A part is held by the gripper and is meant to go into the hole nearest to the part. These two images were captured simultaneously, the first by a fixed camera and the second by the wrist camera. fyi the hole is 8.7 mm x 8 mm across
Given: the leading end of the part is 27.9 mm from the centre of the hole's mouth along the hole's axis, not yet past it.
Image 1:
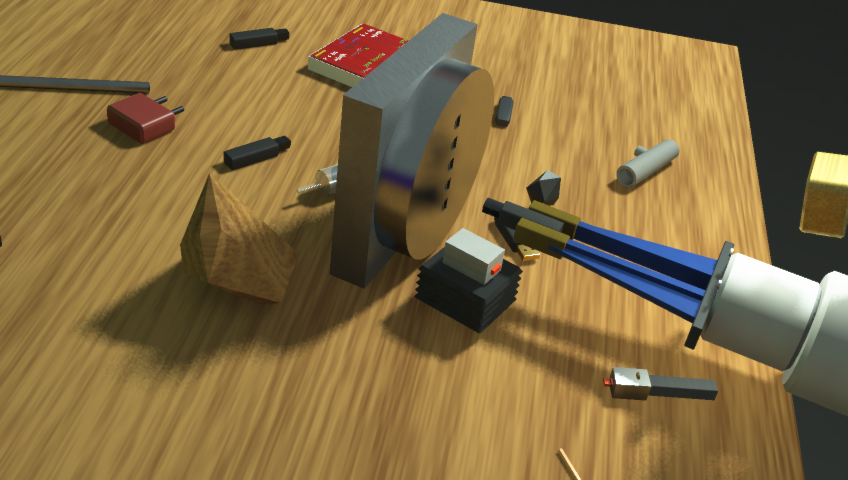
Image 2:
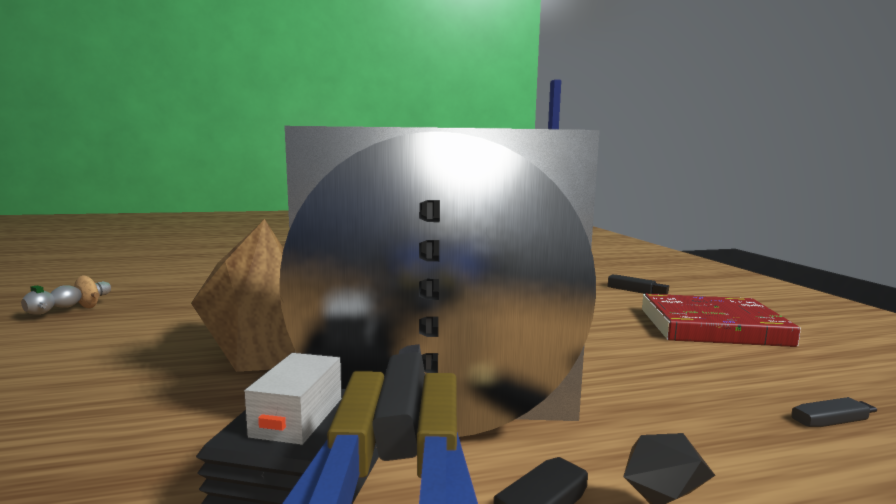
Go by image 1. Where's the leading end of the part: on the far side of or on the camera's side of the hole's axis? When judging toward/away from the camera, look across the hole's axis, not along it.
camera's side
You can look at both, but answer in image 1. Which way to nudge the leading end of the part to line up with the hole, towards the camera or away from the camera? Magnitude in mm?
3 mm away
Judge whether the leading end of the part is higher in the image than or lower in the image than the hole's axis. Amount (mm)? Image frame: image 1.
3 mm lower
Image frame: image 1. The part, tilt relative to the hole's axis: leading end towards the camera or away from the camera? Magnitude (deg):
2 deg towards
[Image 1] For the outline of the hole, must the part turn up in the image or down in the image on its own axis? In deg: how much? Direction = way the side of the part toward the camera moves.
9 deg up
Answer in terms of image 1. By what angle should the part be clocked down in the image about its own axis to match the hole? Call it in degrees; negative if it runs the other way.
-9
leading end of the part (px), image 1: (484, 205)
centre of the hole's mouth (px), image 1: (447, 185)
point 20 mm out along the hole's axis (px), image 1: (476, 196)
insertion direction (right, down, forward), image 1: [-0.89, -0.35, 0.29]
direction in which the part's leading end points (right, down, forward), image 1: [-0.90, -0.36, 0.26]
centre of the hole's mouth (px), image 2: (428, 326)
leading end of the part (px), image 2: (411, 355)
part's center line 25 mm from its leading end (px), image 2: (404, 390)
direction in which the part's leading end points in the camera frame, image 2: [0.01, -0.23, 0.97]
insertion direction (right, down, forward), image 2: [0.03, -0.20, 0.98]
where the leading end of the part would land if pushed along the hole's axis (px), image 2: (418, 328)
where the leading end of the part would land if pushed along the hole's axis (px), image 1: (444, 190)
